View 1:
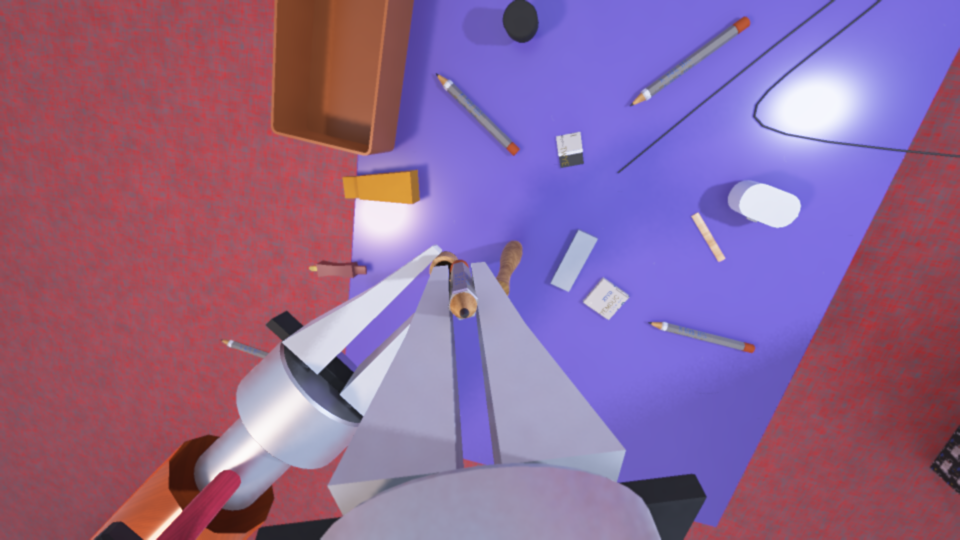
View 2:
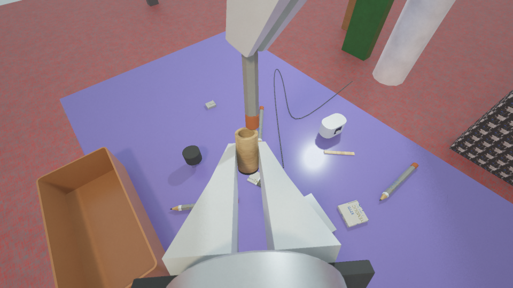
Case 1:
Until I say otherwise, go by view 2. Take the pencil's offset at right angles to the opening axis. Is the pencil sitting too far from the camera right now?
Yes
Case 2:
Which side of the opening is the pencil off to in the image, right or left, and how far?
Right, 4.7 mm
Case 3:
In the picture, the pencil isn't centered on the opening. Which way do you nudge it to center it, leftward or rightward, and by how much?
Leftward, 4.7 mm
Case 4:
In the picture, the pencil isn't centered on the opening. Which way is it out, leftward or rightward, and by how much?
Rightward, 4.7 mm
